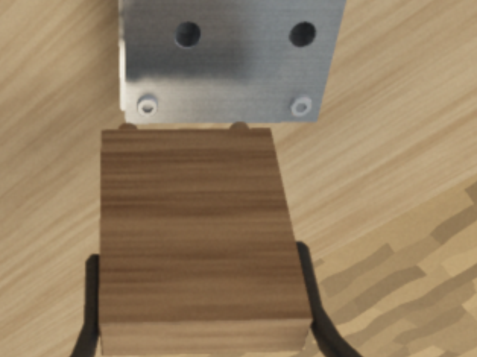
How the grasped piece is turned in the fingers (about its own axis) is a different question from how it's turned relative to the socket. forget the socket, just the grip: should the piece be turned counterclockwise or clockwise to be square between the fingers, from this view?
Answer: counterclockwise
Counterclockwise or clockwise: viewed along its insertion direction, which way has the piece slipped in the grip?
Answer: It has slipped clockwise in the grip.
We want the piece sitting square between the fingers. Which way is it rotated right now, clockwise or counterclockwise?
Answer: Right now it's rotated clockwise, by 4°.
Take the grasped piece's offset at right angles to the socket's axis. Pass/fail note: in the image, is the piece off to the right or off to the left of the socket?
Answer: Off to the left
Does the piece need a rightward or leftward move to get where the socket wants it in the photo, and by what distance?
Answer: Rightward, 17.7 mm
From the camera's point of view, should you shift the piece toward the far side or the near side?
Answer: The near side
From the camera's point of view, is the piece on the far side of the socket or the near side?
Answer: The far side
